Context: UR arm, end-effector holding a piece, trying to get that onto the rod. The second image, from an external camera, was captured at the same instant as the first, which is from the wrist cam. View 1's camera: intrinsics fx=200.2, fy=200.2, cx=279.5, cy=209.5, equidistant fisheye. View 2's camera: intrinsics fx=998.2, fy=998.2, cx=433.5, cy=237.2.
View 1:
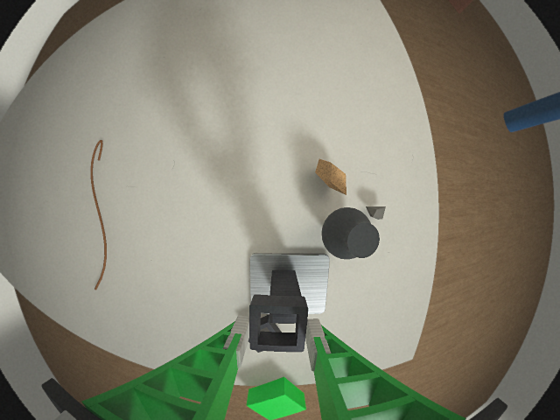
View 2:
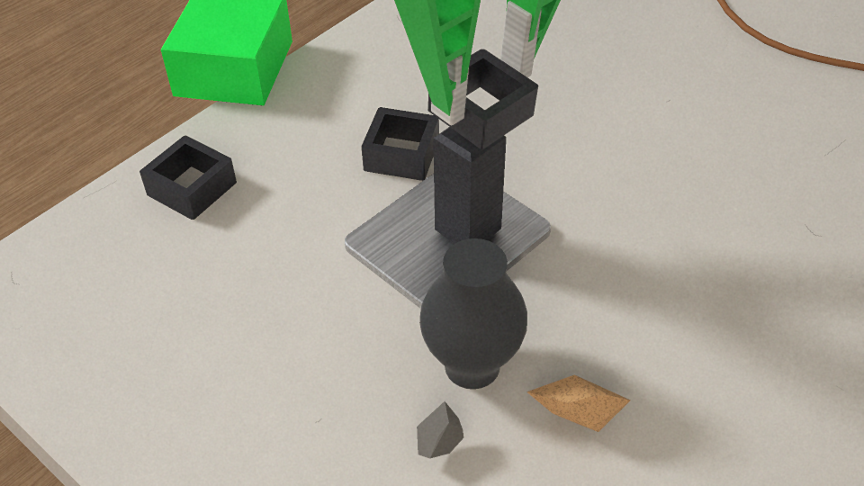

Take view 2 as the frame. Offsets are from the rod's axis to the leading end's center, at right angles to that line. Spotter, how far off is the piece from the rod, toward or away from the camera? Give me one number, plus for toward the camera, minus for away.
-2.3 mm
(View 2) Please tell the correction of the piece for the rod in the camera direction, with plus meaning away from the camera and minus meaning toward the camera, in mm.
-2.3 mm
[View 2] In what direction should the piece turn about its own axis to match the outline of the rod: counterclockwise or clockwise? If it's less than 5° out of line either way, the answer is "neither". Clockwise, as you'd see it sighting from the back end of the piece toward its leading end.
neither
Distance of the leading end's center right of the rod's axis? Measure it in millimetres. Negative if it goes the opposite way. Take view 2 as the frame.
3.8
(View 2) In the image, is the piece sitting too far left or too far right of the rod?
Right
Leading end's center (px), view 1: (278, 317)
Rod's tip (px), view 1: (285, 312)
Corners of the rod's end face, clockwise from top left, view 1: (272, 301), (298, 301), (297, 322), (272, 322)
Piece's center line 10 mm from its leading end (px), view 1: (278, 326)
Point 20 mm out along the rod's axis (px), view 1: (286, 331)
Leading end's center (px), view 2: (480, 112)
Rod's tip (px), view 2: (469, 133)
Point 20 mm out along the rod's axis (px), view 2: (470, 90)
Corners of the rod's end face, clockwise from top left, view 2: (440, 133), (469, 114), (499, 132), (470, 153)
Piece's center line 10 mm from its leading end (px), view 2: (483, 91)
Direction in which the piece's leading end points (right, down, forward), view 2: [-0.05, 0.66, 0.75]
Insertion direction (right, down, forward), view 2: [0.01, 0.68, 0.74]
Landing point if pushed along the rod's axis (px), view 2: (480, 129)
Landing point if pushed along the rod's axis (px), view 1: (278, 310)
